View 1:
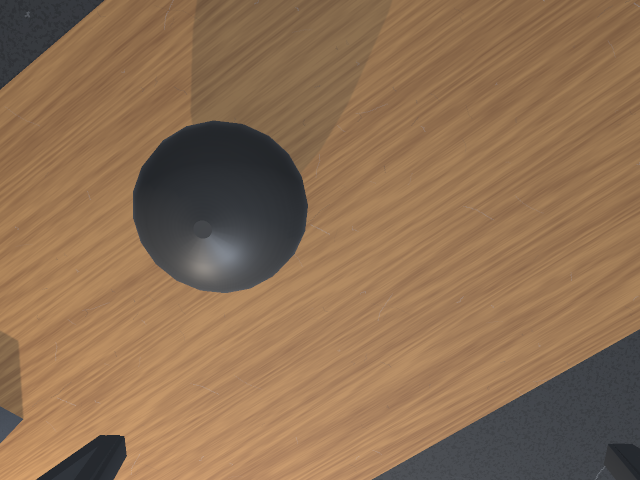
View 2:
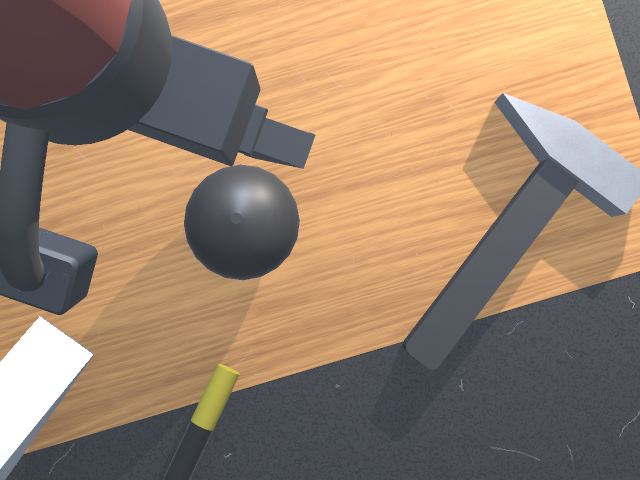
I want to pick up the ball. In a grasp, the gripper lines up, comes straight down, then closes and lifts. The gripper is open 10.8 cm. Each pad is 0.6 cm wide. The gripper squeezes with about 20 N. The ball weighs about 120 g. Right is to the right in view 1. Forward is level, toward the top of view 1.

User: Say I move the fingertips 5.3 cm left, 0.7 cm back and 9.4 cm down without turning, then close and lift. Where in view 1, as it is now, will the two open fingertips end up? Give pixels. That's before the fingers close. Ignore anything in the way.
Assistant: (90, 304) and (347, 308)

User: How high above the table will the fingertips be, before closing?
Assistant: 4.9 cm

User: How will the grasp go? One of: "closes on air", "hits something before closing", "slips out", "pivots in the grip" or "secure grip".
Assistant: closes on air

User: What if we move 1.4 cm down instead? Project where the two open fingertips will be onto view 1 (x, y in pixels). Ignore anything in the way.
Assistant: (148, 407) and (573, 414)

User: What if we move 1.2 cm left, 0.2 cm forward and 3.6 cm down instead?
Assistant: (135, 353) and (498, 359)

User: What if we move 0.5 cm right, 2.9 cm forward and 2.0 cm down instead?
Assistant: (165, 291) and (599, 298)

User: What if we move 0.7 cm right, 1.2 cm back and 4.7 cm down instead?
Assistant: (208, 377) and (537, 383)

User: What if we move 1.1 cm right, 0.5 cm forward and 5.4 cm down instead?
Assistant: (222, 318) and (547, 324)

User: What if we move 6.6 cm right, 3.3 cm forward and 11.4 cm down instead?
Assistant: (371, 201) and (619, 205)

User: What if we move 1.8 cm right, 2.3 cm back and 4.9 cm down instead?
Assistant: (245, 401) and (564, 406)
